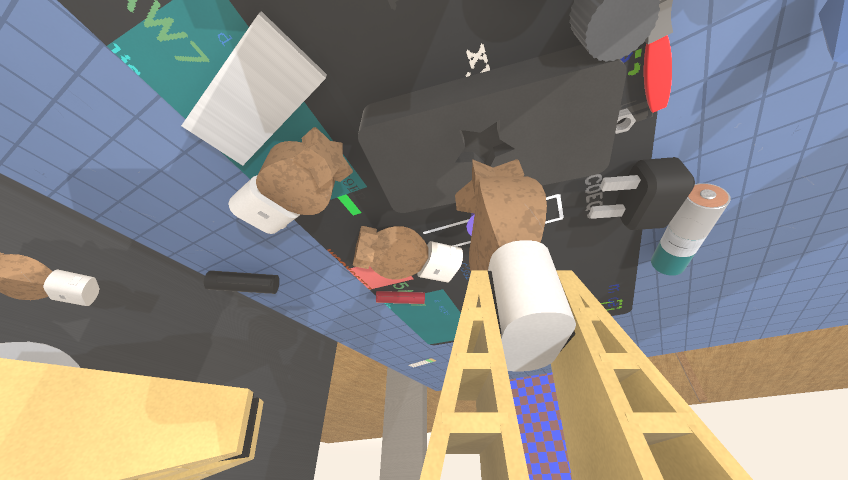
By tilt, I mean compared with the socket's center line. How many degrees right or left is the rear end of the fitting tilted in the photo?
2° right.
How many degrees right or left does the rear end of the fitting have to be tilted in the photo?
2° left.
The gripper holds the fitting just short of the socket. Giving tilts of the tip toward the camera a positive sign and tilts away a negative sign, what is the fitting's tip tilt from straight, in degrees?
-5°
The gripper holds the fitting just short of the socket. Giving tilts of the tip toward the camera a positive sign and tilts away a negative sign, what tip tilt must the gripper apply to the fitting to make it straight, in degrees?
+5°
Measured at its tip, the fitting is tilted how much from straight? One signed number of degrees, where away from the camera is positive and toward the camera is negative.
+5°
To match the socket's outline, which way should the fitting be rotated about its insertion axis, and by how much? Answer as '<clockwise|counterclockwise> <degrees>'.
counterclockwise 16
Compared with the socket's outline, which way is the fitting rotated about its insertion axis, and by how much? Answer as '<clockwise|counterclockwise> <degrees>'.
clockwise 16
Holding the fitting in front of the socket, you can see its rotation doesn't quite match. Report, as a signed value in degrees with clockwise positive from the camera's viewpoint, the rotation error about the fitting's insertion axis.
+16 degrees
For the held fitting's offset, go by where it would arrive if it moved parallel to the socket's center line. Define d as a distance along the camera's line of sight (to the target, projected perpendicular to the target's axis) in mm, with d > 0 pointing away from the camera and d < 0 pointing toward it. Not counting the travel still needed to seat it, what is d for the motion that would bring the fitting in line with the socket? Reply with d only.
2
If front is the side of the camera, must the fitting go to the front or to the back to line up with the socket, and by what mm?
To the back, 2 mm.
